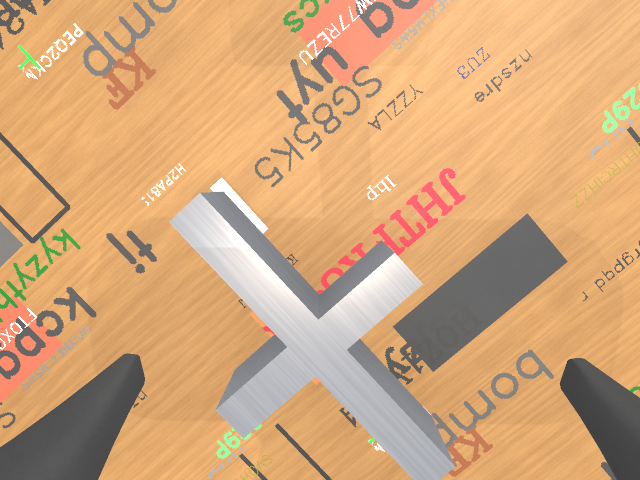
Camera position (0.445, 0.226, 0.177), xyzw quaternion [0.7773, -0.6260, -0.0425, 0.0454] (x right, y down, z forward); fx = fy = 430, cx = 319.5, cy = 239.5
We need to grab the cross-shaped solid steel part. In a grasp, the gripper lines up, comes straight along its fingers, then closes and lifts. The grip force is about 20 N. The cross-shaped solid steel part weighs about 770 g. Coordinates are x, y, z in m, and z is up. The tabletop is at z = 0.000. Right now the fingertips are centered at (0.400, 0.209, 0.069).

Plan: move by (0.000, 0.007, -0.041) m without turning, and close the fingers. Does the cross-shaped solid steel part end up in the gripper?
Yes

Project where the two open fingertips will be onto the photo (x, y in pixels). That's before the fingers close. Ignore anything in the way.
(172, 315) and (482, 317)

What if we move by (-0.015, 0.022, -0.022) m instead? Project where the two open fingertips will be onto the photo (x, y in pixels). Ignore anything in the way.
(97, 369) and (444, 372)

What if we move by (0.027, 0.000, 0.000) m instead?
(159, 270) and (593, 273)

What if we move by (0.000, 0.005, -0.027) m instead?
(162, 329) and (502, 332)
